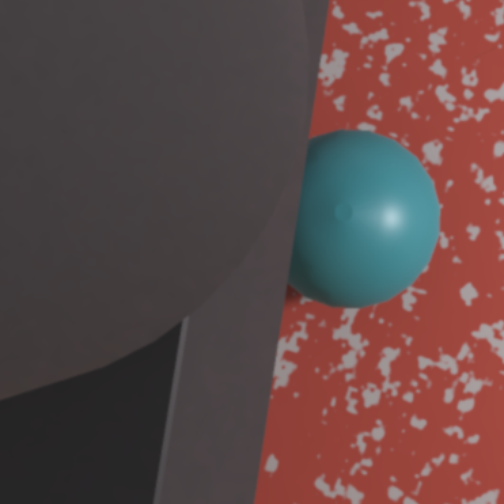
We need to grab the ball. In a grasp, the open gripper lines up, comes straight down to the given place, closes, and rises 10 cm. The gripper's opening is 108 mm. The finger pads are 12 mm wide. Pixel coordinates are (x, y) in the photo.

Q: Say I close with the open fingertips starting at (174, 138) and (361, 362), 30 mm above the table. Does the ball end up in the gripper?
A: No
